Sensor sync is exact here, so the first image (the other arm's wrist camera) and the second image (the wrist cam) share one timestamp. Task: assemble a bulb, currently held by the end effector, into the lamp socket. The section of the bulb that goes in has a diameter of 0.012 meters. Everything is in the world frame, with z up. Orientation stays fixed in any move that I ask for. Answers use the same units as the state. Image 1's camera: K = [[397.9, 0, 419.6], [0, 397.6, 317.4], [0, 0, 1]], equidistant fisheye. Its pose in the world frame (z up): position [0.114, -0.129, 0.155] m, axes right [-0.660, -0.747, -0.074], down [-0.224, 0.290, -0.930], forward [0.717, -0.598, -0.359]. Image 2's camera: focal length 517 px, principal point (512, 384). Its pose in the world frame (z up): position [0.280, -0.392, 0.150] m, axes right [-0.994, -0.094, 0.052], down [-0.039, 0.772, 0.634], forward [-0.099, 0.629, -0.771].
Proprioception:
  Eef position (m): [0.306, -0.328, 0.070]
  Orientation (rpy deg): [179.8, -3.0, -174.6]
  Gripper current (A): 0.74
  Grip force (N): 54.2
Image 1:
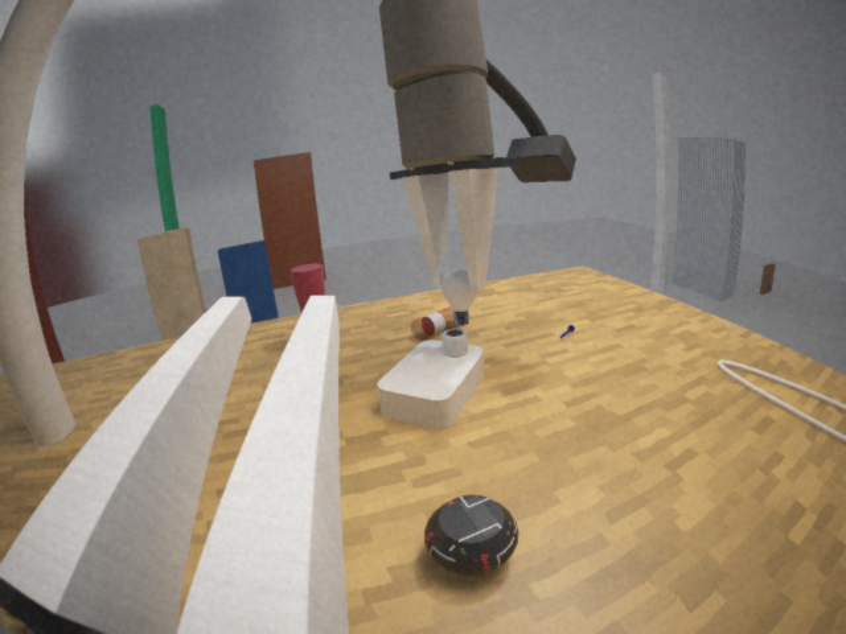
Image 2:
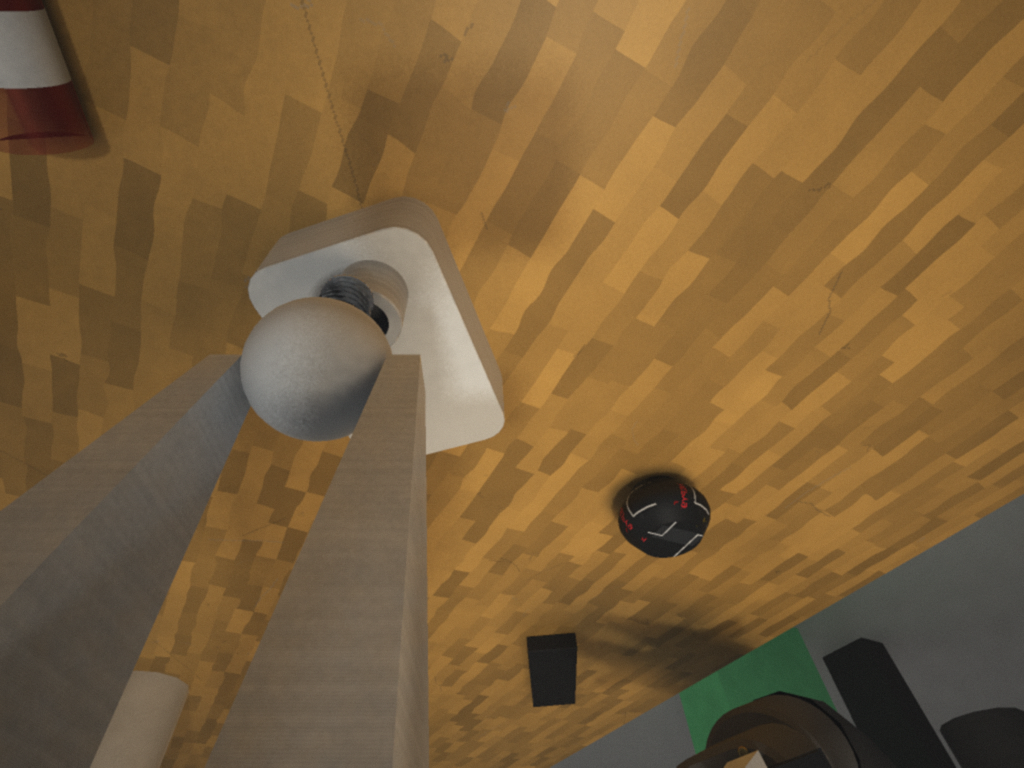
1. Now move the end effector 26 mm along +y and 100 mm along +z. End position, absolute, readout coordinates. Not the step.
[0.306, -0.302, 0.170]
